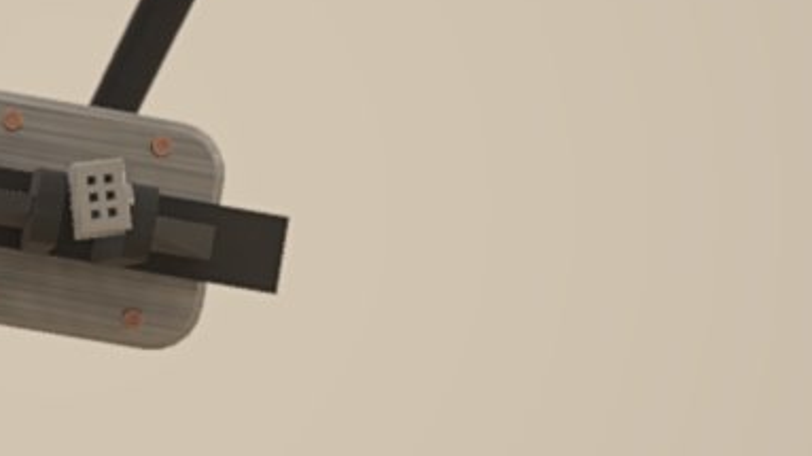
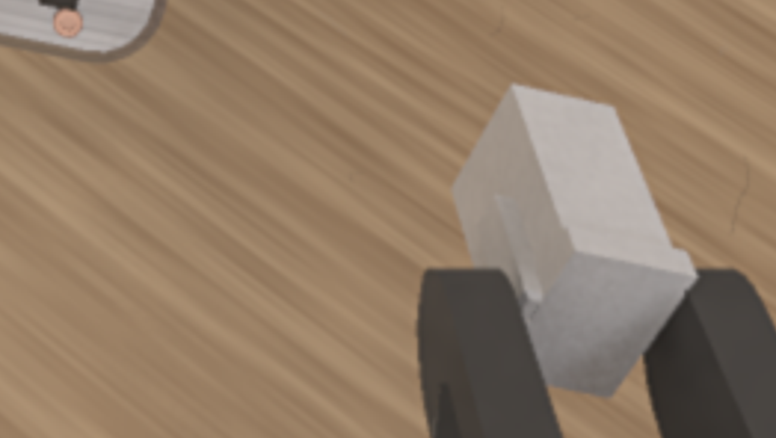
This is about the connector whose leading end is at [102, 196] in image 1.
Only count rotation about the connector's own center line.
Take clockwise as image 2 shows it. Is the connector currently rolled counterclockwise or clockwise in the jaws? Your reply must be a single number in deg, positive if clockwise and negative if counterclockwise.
17
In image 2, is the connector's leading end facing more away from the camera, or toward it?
away
